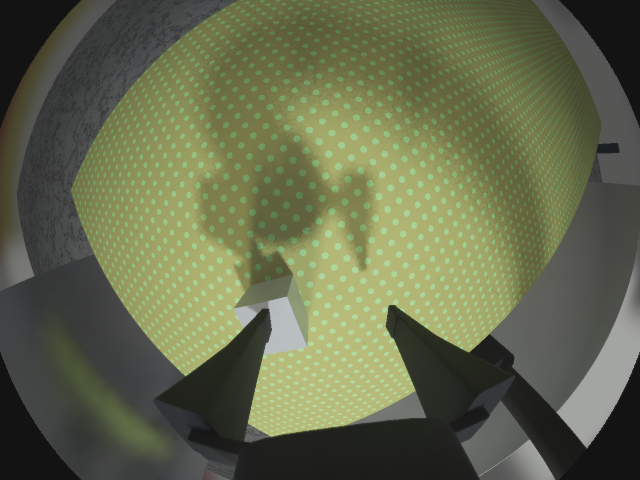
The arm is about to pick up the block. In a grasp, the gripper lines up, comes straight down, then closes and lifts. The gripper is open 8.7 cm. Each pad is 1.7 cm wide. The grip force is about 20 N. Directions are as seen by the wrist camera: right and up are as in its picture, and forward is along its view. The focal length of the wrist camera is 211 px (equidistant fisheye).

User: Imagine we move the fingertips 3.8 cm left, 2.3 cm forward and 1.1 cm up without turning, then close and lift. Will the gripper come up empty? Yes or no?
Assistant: No

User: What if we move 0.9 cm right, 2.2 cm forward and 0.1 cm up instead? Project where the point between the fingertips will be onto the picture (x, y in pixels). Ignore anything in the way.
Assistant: [339, 308]

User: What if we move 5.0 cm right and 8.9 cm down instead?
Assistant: [383, 402]
